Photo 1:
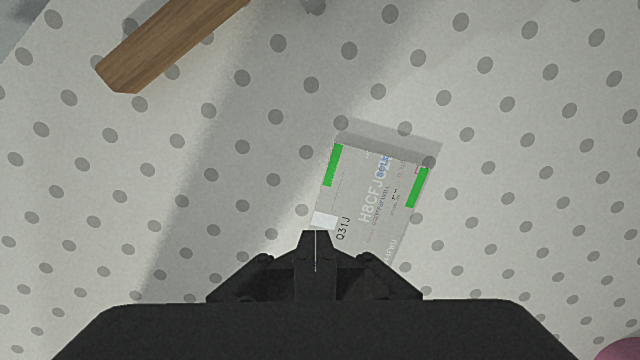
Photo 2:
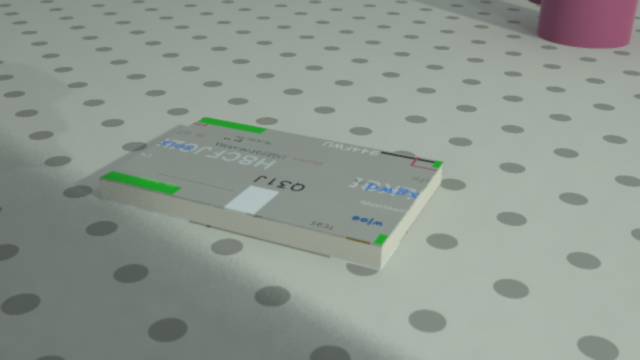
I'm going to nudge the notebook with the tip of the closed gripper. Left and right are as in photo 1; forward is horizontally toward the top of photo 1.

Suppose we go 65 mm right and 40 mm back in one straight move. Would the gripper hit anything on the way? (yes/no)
no
